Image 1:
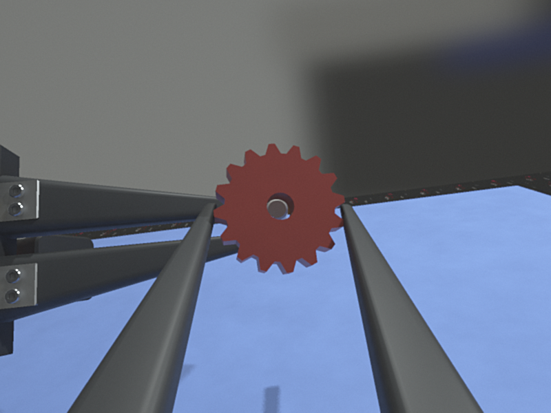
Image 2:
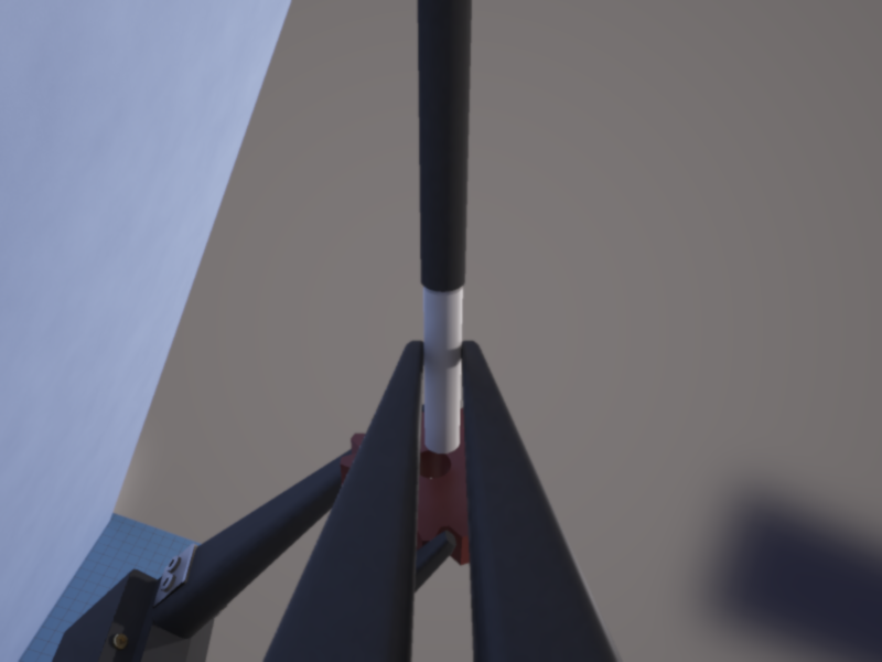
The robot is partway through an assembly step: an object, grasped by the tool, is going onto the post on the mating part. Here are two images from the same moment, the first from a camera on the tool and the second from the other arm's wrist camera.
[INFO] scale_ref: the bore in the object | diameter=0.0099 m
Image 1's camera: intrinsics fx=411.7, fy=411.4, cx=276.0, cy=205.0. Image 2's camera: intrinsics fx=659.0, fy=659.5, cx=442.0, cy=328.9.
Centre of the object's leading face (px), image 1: x=277, y=212
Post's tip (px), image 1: x=277, y=208
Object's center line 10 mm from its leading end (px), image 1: x=280, y=206
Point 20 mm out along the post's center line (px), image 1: x=277, y=196
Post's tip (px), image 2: x=441, y=444
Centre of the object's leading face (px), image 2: x=432, y=463
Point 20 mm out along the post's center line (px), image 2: x=441, y=504
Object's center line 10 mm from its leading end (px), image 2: x=431, y=490
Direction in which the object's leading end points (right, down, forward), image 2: [0.02, -0.82, -0.58]
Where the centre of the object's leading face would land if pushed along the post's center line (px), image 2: x=432, y=445
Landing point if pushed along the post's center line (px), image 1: x=277, y=215
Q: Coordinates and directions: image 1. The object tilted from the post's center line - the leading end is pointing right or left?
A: Left
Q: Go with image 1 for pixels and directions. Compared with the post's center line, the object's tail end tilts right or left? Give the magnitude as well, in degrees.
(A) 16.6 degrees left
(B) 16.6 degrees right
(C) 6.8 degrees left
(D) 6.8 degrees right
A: D
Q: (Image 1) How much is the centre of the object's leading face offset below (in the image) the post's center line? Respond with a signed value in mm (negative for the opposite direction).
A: 2.5
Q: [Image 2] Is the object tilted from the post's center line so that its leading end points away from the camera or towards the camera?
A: Towards
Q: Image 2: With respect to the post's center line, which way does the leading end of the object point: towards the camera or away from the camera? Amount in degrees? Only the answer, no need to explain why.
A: Towards, 6.8 degrees
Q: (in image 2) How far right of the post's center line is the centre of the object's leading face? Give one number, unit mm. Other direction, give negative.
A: -2.5
